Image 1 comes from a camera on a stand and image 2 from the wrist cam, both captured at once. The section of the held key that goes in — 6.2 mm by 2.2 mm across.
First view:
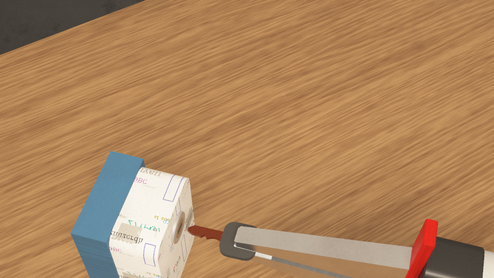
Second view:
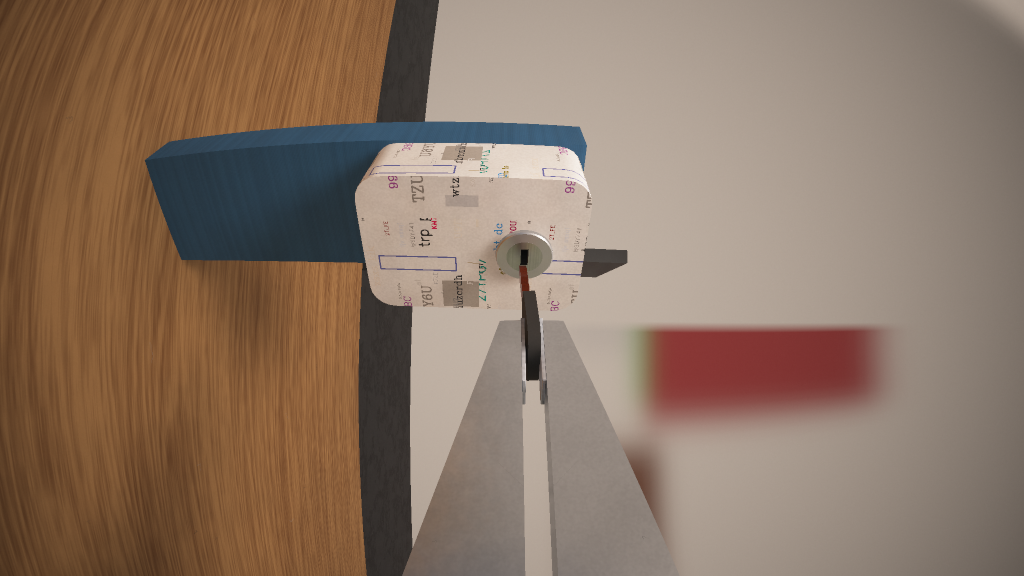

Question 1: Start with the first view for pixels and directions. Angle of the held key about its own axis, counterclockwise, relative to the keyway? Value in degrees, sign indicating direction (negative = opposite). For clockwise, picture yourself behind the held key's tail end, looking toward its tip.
2
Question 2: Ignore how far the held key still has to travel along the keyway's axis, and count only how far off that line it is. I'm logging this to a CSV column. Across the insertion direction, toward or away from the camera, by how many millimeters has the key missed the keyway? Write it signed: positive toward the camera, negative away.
-1.0
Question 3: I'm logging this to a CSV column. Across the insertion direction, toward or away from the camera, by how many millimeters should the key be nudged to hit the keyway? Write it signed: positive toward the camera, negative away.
1.0
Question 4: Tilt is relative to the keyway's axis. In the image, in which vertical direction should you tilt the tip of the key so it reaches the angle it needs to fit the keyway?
Up
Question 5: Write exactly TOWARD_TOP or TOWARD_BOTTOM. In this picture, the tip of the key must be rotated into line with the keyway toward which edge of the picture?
TOWARD_TOP
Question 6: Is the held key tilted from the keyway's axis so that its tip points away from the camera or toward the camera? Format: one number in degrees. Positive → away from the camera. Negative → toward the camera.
3
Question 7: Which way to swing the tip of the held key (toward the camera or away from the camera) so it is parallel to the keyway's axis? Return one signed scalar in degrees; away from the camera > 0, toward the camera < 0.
-3
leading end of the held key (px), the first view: (188, 229)
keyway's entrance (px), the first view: (179, 228)
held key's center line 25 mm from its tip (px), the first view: (229, 238)
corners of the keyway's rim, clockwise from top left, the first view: (181, 222), (181, 224), (178, 233), (177, 231)
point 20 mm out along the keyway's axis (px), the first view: (212, 236)
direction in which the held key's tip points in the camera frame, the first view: [-0.96, -0.19, 0.19]
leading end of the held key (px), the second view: (522, 267)
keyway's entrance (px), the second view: (524, 257)
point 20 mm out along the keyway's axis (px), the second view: (525, 296)
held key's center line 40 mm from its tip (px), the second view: (533, 360)
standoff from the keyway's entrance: 4.8 mm
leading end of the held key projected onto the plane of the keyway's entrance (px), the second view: (522, 259)
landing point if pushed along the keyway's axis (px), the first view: (180, 227)
